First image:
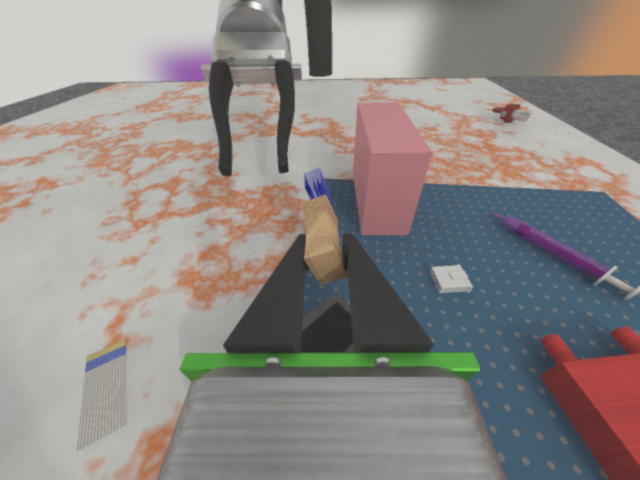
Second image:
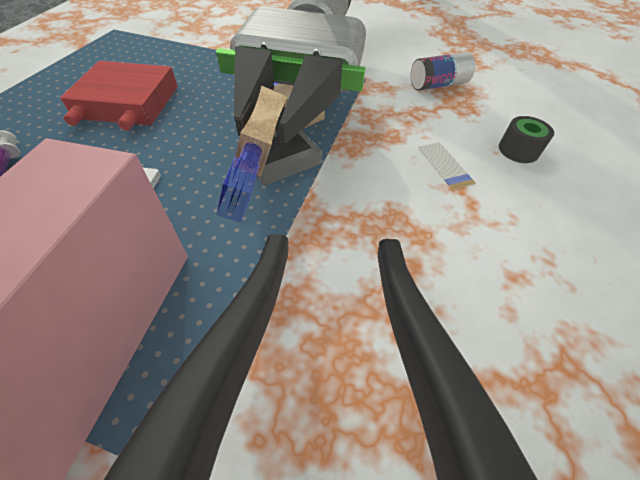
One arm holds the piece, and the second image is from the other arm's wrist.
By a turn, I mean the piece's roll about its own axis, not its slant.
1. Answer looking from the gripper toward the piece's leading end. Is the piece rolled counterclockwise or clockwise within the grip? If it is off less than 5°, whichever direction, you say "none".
counterclockwise
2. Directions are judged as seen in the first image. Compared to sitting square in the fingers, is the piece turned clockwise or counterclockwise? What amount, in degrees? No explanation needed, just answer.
19.3° counterclockwise
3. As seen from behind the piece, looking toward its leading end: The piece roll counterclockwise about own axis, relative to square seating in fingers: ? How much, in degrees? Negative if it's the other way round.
19.3
